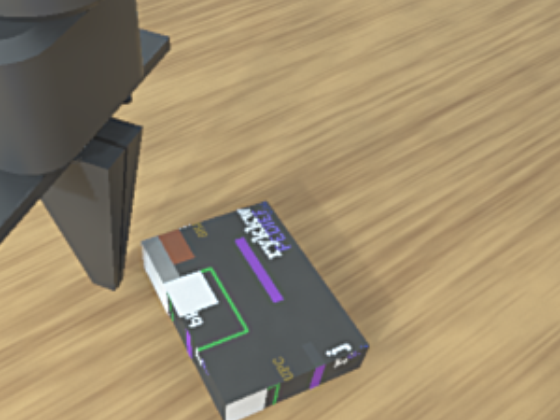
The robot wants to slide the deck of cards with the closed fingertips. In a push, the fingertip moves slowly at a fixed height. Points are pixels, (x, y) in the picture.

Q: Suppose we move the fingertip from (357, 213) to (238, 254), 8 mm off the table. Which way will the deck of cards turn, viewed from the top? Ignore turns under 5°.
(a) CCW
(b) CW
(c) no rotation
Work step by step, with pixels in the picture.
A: In the picture, it goes mostly left.
The center of mass is at (247, 303).
The push's line passes above the center of mass.
Pushing left, above the center of mass, turns it counterclockwise.
Answer: a
